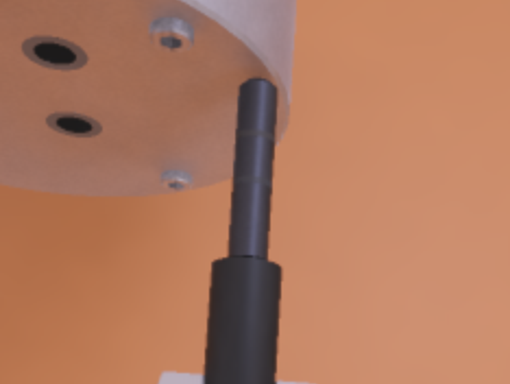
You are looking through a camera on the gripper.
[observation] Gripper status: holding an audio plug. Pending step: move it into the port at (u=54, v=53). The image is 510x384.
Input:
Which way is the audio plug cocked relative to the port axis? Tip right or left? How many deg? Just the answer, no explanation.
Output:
Left, 1°

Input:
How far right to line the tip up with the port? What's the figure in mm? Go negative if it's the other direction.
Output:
-32.2

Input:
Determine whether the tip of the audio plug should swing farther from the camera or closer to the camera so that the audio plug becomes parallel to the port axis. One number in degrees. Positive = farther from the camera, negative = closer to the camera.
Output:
3
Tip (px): (258, 83)
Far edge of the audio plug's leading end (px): (256, 89)
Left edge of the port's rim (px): (33, 50)
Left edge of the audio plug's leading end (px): (245, 82)
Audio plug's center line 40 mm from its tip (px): (242, 329)
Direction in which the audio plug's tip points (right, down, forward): [0.06, -0.99, 0.14]
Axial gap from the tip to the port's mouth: 1.9 mm
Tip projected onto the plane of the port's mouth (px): (259, 73)
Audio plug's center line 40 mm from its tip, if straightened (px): (241, 327)
